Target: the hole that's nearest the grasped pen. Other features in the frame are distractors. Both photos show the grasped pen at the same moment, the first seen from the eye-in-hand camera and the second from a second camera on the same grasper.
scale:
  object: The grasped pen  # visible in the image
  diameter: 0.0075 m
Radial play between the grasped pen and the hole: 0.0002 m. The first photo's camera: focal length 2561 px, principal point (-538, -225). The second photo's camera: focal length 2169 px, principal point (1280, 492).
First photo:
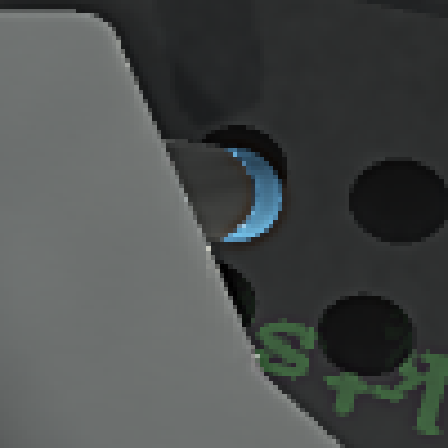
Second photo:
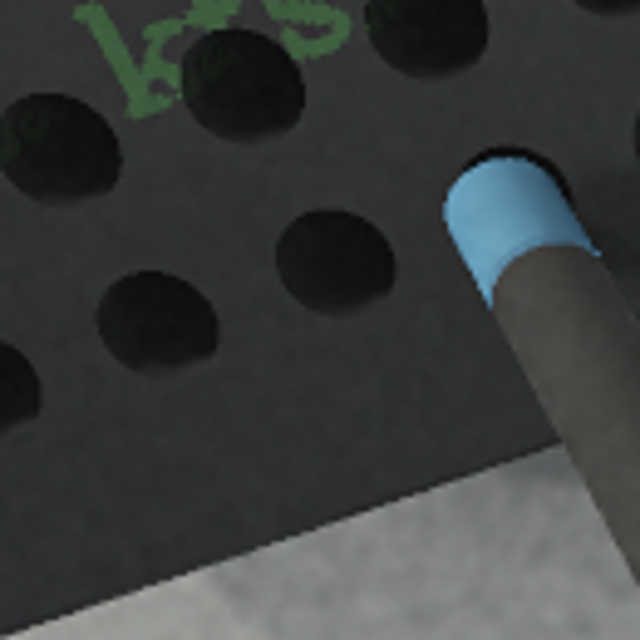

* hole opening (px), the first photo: (238, 168)
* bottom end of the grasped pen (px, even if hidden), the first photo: (237, 194)
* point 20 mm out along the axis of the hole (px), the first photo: (239, 287)
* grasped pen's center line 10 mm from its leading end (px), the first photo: (210, 192)
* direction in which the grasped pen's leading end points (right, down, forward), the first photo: [0.48, 0.16, 0.87]
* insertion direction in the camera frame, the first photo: [0.27, -0.32, 0.91]
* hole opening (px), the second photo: (514, 201)
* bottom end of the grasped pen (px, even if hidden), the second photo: (498, 200)
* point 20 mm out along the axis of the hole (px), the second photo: (451, 290)
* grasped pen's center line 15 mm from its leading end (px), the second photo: (566, 320)
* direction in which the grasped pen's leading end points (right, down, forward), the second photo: [-0.51, -0.59, 0.62]
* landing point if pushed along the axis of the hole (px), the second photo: (506, 189)
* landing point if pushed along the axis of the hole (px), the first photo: (237, 178)
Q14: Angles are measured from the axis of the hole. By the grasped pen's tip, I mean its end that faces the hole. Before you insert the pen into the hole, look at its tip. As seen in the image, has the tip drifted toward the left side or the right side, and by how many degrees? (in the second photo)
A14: The left side, 23.6 degrees
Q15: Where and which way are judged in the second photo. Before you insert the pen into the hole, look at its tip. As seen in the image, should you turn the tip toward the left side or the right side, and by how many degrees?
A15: The right side, 23.6 degrees
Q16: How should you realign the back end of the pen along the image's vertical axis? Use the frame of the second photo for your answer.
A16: Tilt it up
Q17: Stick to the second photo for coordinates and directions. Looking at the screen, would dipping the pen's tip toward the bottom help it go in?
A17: Yes
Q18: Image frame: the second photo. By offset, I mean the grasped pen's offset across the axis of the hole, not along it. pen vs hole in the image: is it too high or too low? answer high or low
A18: high
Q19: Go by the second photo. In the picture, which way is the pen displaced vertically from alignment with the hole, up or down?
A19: Up
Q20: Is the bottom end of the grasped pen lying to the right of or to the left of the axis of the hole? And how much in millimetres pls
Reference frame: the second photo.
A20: 0.4 mm left
